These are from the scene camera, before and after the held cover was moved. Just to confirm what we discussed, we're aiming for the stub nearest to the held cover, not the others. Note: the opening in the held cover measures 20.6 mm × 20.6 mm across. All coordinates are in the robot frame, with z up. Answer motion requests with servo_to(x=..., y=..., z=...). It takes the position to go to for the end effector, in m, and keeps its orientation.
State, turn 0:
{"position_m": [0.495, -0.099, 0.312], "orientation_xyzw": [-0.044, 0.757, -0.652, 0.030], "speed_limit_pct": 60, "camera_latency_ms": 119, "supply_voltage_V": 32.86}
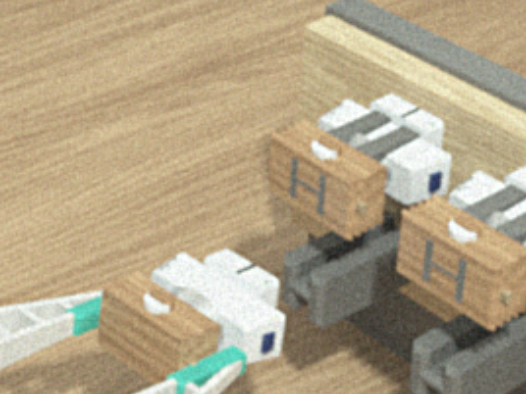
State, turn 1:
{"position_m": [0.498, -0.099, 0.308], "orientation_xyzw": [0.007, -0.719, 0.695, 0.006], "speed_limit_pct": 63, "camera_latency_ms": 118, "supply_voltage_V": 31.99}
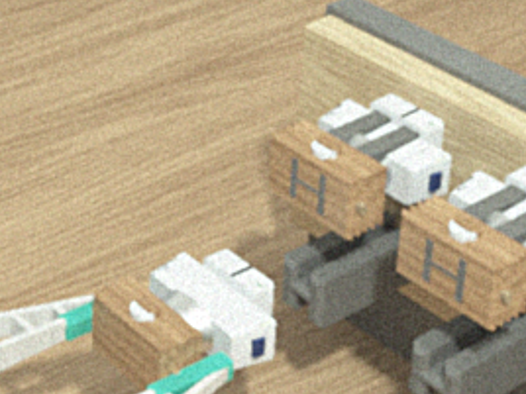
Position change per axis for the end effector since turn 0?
[0.003, 0.000, -0.004]

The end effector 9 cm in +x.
servo_to(x=0.588, y=-0.099, z=0.308)
